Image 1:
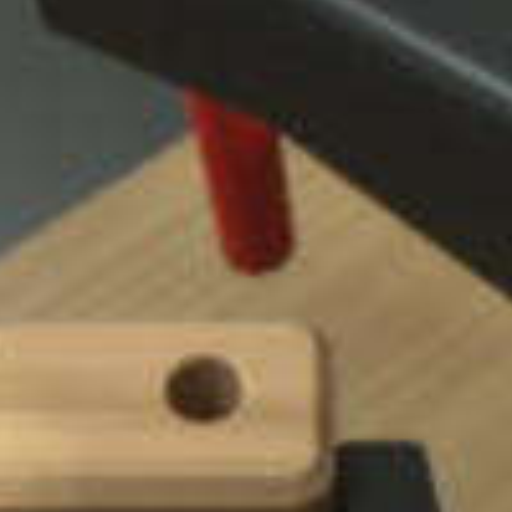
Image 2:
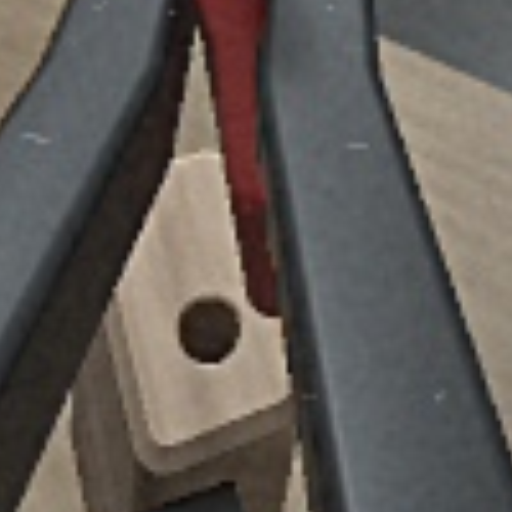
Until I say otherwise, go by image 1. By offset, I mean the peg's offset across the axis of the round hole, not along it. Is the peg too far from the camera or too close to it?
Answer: Too far from the camera, by 4 mm.
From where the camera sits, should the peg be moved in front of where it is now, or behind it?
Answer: in front
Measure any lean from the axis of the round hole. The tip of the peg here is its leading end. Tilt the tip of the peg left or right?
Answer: Left
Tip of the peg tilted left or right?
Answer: Right
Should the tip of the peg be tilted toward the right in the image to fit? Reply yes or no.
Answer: no
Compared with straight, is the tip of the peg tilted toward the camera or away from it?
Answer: The tip is tilted 10° away from the camera.
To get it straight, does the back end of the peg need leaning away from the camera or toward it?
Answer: Away from the camera
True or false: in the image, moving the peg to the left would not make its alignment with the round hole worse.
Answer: True
